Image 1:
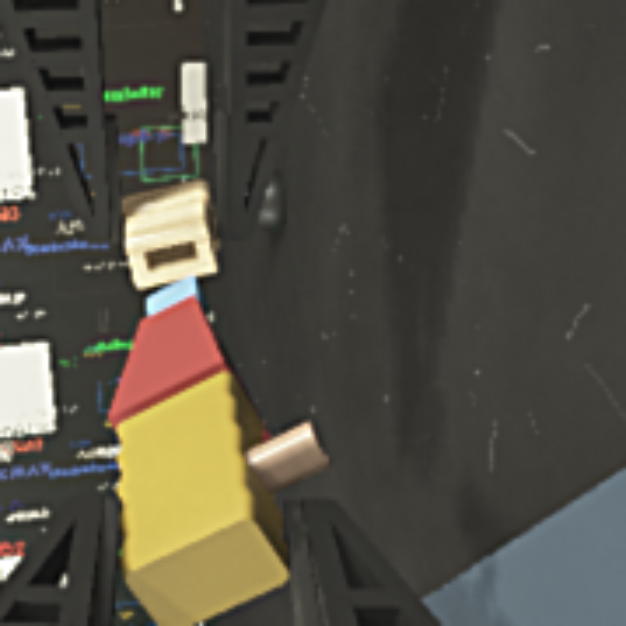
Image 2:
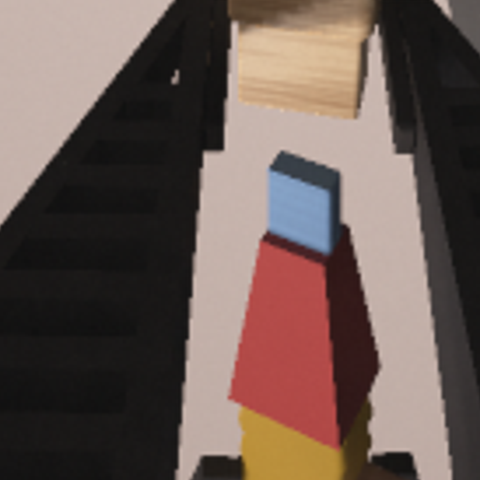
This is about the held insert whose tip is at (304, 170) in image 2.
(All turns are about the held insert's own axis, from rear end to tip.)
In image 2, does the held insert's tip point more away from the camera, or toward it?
Toward

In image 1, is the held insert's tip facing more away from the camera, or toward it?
Away

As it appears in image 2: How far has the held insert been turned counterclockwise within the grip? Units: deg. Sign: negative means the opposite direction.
-30
